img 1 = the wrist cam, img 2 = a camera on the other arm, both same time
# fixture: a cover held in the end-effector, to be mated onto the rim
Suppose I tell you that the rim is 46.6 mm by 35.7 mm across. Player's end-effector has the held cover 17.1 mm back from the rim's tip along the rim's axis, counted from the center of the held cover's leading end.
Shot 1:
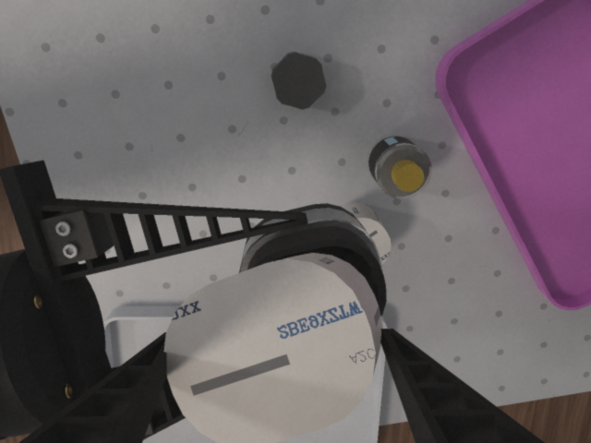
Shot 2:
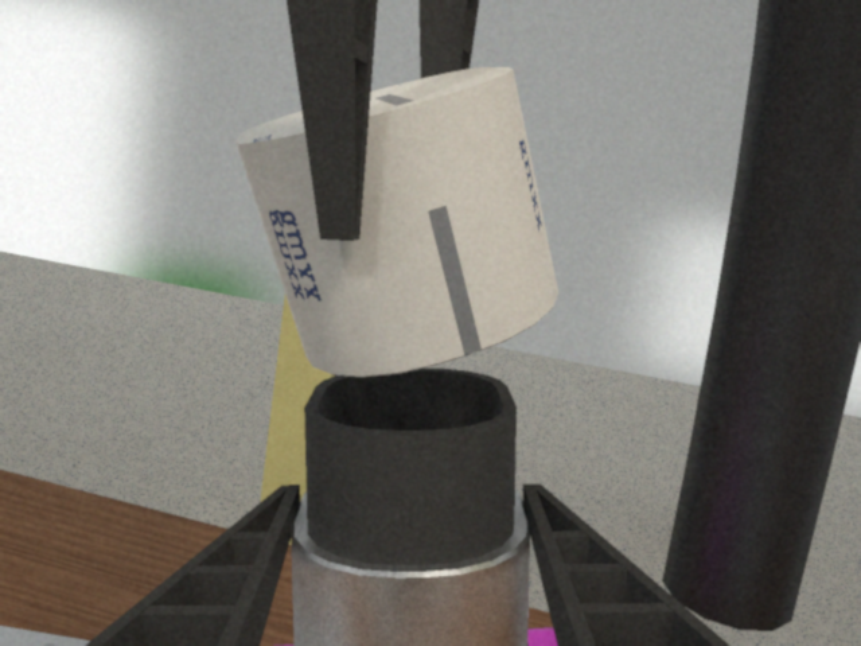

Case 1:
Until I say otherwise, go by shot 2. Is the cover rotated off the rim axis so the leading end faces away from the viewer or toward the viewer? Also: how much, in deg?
Away, 11°
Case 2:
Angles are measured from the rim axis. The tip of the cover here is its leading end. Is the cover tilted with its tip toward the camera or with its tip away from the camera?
It's tilted 11° with its tip away from the camera.
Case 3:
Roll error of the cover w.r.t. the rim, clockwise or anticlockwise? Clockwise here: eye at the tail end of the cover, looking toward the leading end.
Anticlockwise
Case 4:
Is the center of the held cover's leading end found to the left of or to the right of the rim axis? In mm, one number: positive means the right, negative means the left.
+2.1
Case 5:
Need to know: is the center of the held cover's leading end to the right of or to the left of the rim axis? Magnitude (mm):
Right, 2.1 mm
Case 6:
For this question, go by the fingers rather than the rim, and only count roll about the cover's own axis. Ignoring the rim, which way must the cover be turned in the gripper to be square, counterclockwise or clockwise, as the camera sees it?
It must be turned clockwise in the gripper.
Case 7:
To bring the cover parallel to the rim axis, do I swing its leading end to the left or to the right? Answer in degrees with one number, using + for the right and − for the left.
-14
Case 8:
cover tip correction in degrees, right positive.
-14
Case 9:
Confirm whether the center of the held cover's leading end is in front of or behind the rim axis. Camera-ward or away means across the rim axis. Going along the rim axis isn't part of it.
In front
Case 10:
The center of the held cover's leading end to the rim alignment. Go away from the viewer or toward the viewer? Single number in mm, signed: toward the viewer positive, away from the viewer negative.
-7.7
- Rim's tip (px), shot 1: (314, 297)
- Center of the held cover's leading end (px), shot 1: (294, 328)
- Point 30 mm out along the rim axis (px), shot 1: (321, 333)
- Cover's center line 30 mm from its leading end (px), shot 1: (268, 351)
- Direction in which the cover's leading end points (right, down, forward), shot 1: [0.21, 0.01, 0.98]
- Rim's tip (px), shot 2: (411, 396)
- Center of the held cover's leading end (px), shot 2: (423, 306)
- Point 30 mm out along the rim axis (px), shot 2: (410, 225)
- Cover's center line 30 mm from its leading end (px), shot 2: (374, 124)
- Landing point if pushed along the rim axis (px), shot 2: (423, 407)
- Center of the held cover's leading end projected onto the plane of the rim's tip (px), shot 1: (293, 308)
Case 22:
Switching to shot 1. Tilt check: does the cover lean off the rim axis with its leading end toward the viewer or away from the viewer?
Away
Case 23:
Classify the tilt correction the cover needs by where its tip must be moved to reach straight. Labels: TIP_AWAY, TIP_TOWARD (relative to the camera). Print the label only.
TIP_TOWARD
